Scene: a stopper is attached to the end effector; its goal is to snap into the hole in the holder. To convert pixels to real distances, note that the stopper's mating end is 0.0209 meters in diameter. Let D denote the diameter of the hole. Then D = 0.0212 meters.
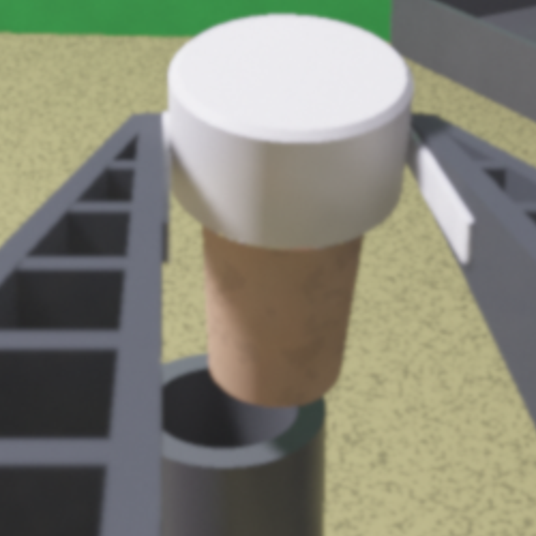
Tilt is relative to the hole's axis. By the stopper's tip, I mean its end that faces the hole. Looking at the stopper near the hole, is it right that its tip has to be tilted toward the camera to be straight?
Yes
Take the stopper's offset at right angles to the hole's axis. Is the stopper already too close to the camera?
Yes
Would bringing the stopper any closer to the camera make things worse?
Yes
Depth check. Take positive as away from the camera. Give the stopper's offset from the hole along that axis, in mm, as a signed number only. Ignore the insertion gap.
-5
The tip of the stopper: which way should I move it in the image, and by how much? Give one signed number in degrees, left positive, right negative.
-2°
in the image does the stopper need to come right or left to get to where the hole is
left
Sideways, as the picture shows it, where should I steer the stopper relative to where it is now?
Further left
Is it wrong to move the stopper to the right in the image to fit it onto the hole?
Yes
